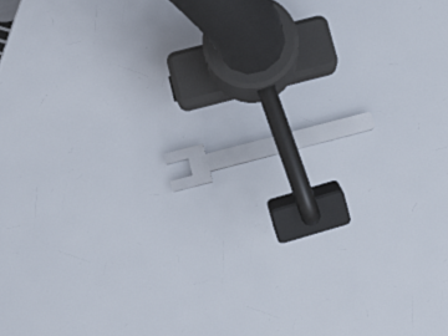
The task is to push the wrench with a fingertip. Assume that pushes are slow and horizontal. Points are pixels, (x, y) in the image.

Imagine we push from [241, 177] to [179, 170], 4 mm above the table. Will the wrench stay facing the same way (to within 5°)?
No
